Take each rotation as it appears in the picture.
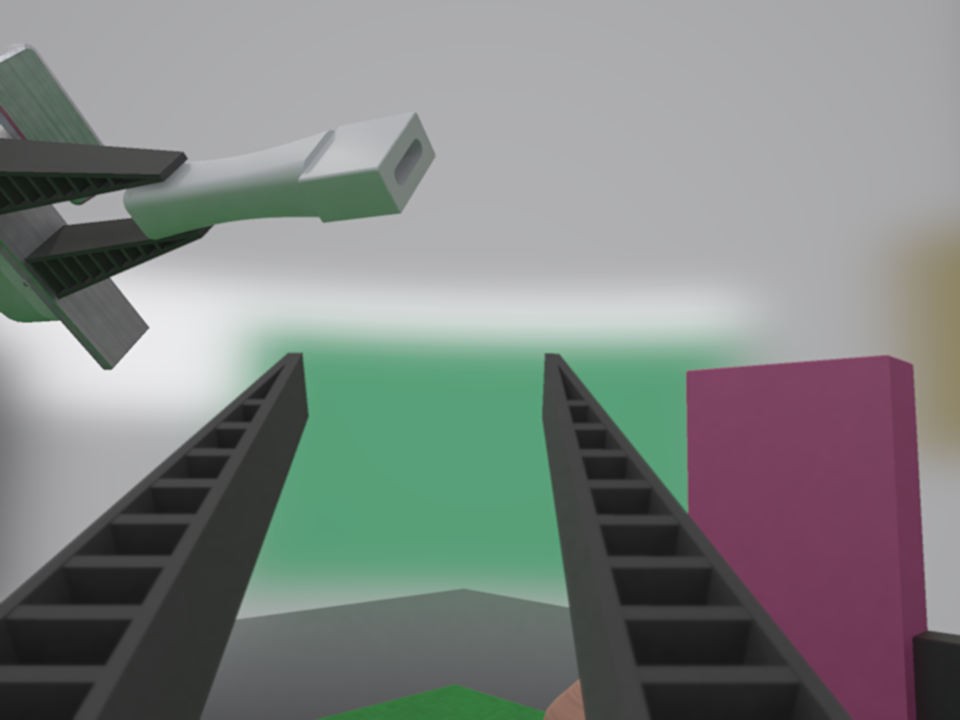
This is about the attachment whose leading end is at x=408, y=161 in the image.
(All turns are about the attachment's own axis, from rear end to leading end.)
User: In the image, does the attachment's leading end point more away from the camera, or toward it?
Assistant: toward
